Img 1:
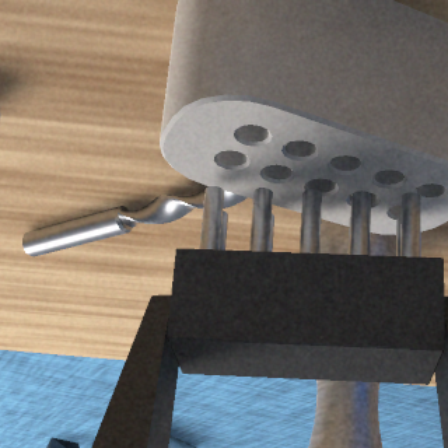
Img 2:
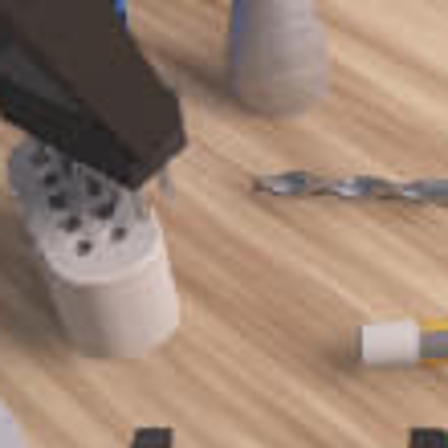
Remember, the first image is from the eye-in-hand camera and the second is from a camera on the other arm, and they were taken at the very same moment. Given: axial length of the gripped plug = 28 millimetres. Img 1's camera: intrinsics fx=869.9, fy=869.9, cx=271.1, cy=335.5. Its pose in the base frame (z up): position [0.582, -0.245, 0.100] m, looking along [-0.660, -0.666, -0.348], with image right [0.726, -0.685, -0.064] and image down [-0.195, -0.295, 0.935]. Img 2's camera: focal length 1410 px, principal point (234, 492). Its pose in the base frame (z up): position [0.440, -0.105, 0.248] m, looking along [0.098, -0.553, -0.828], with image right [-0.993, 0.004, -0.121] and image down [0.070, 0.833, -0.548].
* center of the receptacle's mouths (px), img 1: (333, 176)
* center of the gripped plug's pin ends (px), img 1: (312, 206)
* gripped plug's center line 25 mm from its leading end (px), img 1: (305, 346)
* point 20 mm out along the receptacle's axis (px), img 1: (328, 291)
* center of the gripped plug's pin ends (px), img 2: (105, 176)
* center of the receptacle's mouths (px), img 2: (75, 193)
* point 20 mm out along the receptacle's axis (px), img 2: (55, 125)
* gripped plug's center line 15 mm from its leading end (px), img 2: (91, 125)
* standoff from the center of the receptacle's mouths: 1.7 mm
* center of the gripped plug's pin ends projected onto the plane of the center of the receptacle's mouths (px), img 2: (106, 181)
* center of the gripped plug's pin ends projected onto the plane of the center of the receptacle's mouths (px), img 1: (312, 197)
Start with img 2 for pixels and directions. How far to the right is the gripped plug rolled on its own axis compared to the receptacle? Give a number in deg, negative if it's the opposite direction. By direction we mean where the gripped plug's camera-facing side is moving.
27.5
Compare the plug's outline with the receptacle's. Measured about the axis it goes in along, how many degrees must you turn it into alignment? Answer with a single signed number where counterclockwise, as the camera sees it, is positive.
-27.5 degrees
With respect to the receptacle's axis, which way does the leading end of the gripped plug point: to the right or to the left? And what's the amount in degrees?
right, 0.3°
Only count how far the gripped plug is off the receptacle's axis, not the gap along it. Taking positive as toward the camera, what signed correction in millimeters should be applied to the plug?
+1.2 mm
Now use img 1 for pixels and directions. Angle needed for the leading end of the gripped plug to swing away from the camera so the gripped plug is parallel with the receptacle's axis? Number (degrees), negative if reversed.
-0.2
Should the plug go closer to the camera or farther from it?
Closer
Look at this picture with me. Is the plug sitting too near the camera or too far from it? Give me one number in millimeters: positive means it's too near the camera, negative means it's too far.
-6.9 mm
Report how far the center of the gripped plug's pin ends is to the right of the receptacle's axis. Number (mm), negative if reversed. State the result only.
-3.2
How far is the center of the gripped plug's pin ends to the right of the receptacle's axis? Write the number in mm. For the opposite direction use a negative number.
-3.2
